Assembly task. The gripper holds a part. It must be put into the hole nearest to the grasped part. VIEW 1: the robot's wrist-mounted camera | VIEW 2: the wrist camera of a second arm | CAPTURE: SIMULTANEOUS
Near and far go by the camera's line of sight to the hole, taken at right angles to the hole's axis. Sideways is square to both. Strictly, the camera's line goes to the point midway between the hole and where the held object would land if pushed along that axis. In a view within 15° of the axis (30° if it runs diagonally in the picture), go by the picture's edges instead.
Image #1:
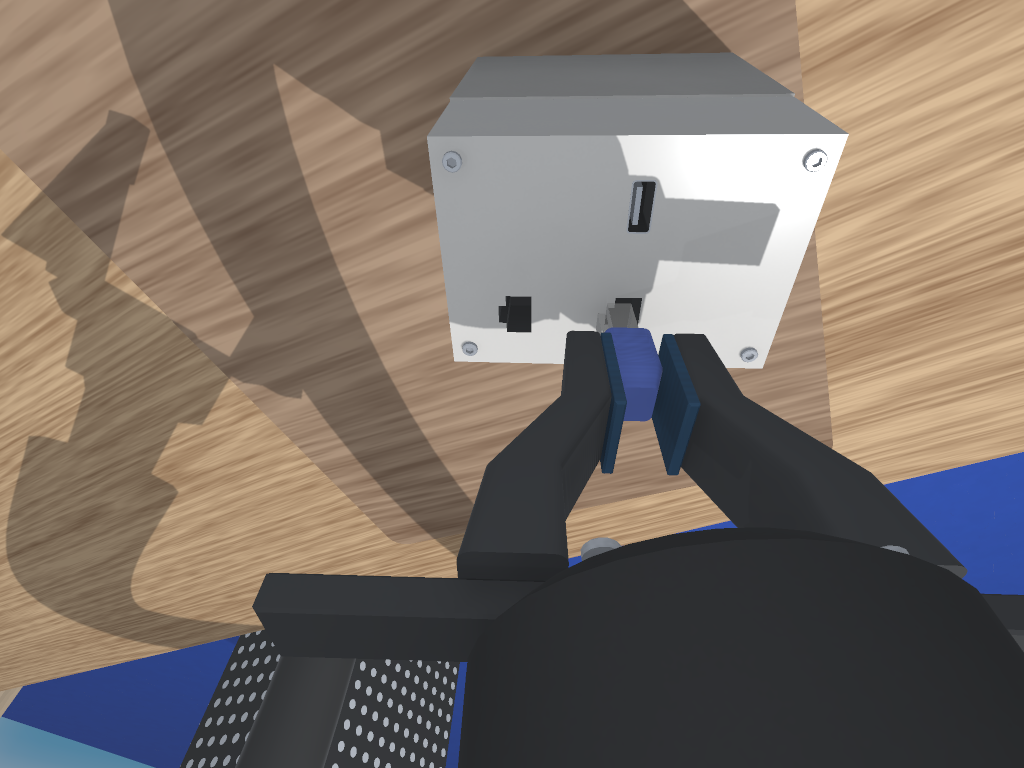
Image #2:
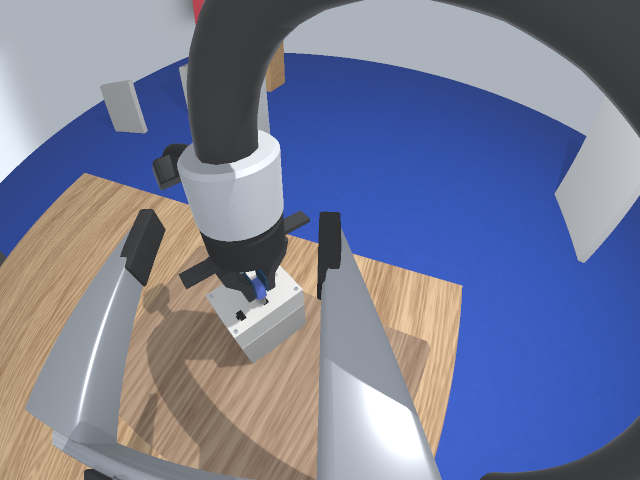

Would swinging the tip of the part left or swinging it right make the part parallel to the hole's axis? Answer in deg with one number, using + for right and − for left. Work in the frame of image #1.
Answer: 3.0
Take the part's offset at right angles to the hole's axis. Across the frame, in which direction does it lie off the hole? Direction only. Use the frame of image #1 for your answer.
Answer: left
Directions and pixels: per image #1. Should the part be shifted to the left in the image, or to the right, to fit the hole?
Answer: It should be shifted to the right.
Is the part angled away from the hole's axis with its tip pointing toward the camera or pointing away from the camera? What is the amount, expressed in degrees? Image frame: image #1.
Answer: Away, 1.2°
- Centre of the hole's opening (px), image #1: (626, 316)
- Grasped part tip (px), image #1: (616, 320)
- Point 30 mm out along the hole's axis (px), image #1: (638, 384)
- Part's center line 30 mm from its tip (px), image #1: (632, 387)
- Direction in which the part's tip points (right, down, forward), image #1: [0.02, -0.62, 0.78]
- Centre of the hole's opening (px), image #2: (263, 300)
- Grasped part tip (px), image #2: (261, 300)
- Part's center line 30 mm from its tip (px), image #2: (257, 285)
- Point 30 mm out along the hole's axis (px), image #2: (259, 286)
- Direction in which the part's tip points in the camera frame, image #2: [-0.03, 0.69, 0.72]
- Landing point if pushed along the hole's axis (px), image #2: (261, 301)
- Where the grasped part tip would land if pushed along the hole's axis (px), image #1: (615, 316)
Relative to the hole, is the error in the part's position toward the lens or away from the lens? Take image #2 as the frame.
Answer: Toward the lens
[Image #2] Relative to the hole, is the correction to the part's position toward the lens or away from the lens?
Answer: Away from the lens
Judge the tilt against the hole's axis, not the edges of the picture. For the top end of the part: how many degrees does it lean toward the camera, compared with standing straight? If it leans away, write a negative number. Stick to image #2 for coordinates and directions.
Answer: -2.6°
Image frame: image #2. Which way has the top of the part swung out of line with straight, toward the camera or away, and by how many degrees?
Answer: Away from the camera, 2.6°
